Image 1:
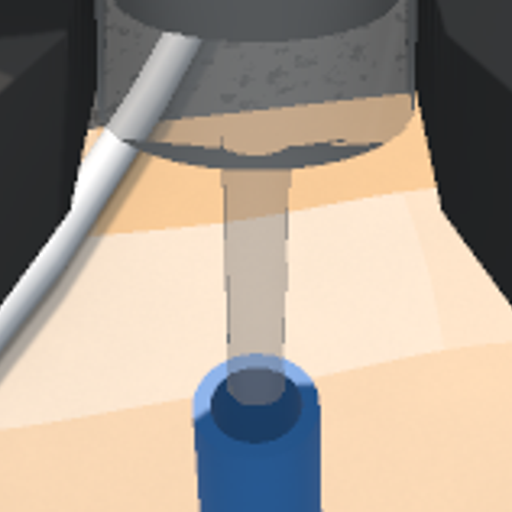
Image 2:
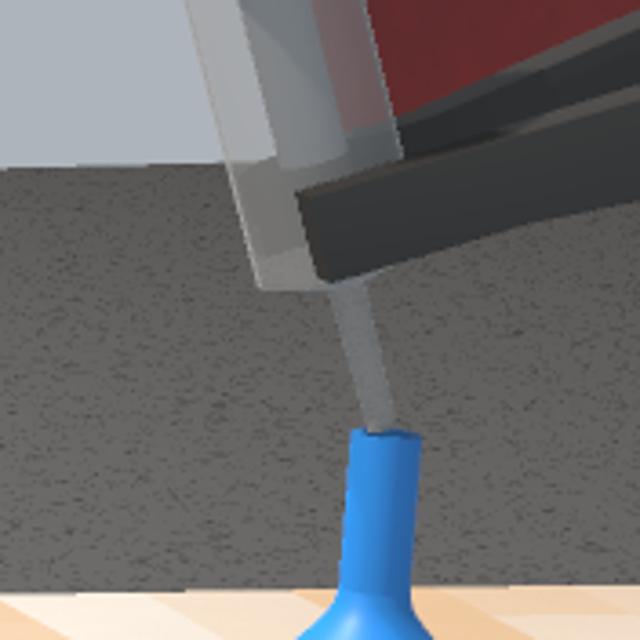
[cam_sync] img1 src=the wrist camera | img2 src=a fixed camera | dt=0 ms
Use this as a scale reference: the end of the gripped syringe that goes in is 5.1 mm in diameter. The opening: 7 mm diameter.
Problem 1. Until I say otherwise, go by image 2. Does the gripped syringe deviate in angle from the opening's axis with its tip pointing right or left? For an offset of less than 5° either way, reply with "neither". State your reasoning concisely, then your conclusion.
Tip at (382, 427)
50 mm back along its center line: (292, 72)
If it were straight, that would be at (411, 57)
The difference has a component of 118.0 px left
At about 7.55 px/mm, that's 118.0 / 7.55 = 15.6 mm
Its back end leans asin(15.6 / 50) = 18° that way, so its tip points right
Final answer: right
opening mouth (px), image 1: (256, 404)
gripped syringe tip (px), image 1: (256, 390)
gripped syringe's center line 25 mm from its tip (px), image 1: (256, 80)
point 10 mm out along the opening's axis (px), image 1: (252, 312)
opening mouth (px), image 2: (386, 433)
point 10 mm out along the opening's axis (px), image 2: (392, 360)
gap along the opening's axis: 0.8 mm
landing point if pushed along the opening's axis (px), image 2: (382, 433)
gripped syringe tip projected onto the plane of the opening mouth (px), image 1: (256, 397)
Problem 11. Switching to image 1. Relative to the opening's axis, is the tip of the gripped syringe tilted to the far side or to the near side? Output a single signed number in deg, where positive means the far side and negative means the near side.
-19
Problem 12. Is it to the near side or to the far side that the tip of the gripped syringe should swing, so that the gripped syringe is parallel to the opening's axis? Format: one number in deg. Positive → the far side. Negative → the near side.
+19
